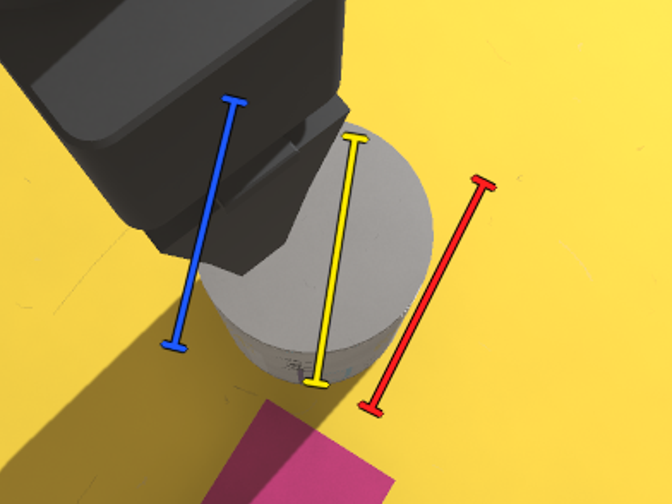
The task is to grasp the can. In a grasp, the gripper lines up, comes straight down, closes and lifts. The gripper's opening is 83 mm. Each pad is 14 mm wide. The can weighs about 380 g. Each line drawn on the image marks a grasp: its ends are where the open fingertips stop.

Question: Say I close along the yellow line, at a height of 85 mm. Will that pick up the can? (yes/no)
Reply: yes
